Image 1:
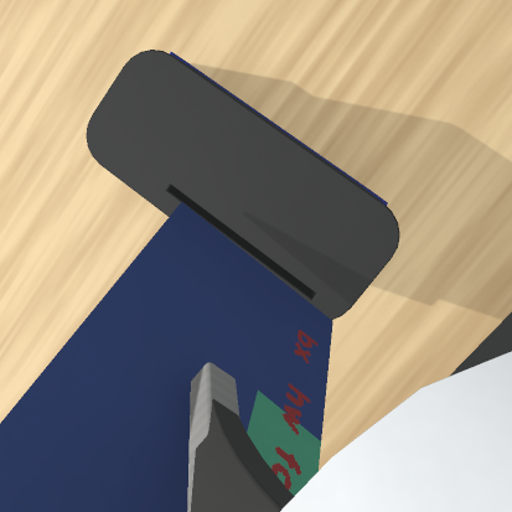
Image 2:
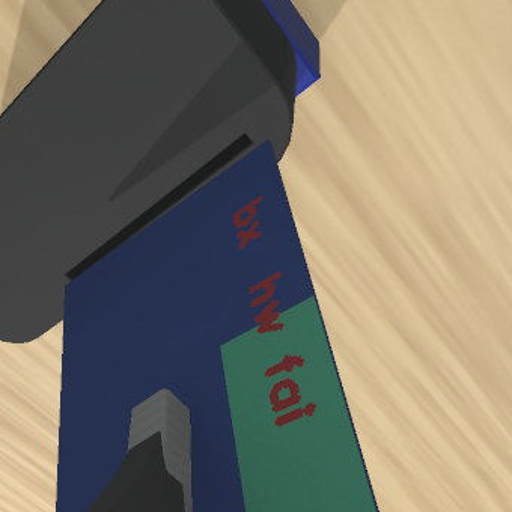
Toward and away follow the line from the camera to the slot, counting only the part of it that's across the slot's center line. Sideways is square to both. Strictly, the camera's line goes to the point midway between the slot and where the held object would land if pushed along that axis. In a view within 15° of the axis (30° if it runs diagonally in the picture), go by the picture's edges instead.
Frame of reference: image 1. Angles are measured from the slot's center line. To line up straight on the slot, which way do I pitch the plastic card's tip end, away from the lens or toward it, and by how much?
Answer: Away from the lens, 19°
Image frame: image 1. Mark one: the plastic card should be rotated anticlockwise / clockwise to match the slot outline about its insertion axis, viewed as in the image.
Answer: anticlockwise
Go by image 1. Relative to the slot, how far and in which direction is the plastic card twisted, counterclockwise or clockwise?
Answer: It's twisted 3° clockwise.
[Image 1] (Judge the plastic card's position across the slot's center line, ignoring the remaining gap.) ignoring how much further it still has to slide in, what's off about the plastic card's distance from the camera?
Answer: it's too far
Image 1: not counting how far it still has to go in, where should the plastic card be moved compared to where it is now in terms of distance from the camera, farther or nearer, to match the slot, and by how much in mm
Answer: nearer, 2 mm
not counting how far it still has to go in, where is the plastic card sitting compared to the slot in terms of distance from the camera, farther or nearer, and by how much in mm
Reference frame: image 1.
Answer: farther, 2 mm
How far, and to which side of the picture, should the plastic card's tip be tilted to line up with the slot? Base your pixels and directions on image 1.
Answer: 6° to the left
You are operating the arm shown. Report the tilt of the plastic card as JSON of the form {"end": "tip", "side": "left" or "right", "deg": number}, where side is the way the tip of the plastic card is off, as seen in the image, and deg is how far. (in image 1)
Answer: {"end": "tip", "side": "right", "deg": 6}
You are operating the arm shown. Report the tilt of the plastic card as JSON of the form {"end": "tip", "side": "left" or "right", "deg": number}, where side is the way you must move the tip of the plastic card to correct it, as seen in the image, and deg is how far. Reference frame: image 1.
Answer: {"end": "tip", "side": "left", "deg": 6}
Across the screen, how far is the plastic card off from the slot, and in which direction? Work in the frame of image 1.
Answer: 6 mm to the right
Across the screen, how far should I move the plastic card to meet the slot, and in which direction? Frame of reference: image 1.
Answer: 6 mm to the left
